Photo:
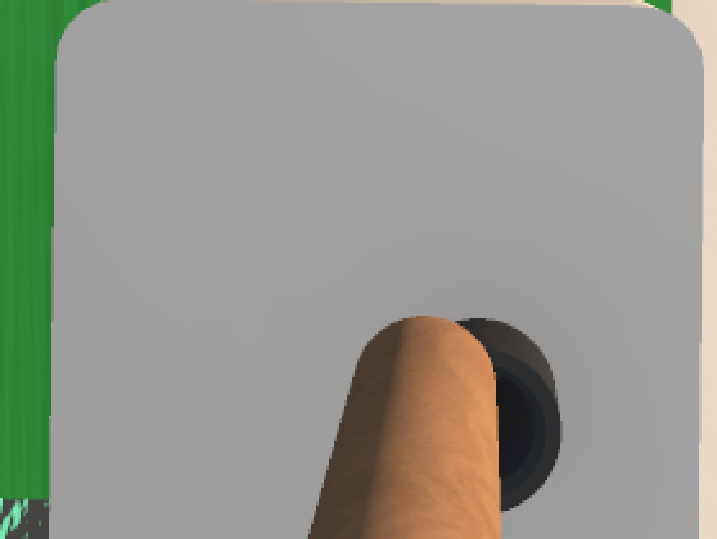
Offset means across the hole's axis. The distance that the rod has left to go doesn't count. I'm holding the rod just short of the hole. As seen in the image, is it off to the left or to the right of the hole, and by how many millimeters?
To the left, 6.2 mm
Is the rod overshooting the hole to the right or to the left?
left
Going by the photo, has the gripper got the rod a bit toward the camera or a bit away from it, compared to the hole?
A bit toward the camera, 17.0 mm.
